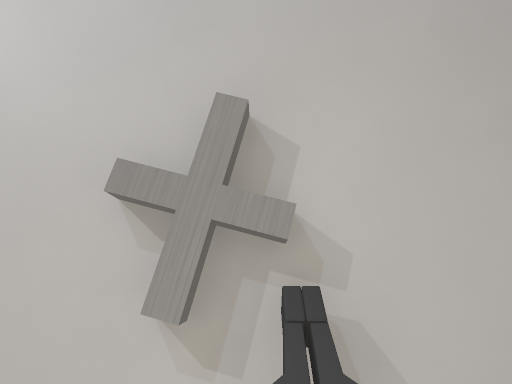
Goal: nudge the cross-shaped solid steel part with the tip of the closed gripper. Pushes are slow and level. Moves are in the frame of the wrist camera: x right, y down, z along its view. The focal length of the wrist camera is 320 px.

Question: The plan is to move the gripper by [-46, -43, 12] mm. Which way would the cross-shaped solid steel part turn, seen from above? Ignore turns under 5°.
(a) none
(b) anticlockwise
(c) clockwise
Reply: a

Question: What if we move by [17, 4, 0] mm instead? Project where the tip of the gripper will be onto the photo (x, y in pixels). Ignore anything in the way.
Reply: [343, 309]

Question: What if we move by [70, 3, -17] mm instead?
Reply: [511, 324]
